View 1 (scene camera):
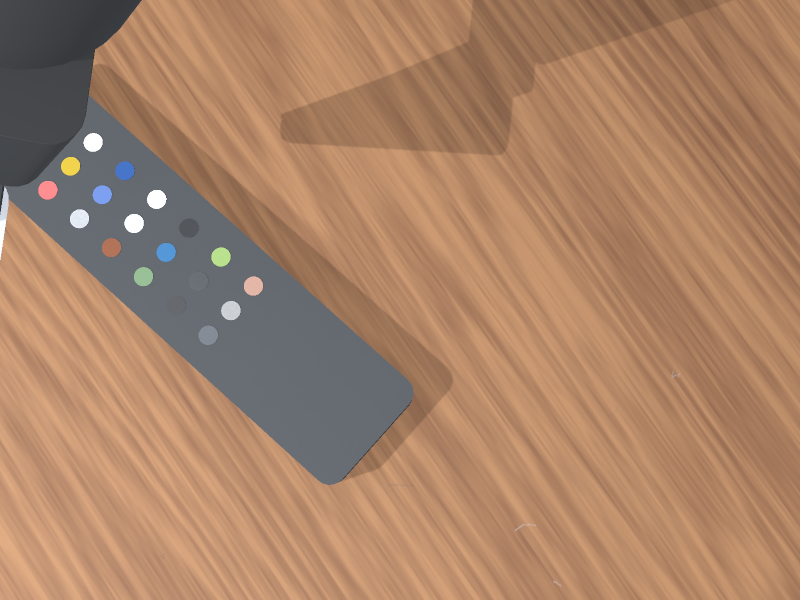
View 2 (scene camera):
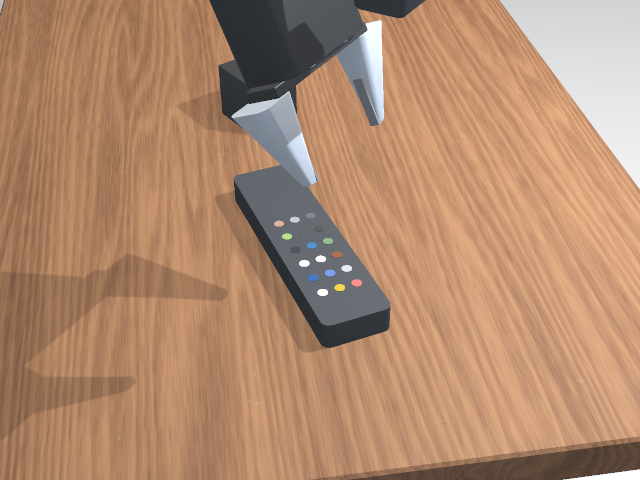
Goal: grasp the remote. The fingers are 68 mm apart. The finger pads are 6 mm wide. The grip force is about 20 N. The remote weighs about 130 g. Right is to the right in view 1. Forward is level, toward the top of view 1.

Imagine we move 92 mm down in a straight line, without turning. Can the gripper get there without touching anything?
Yes.
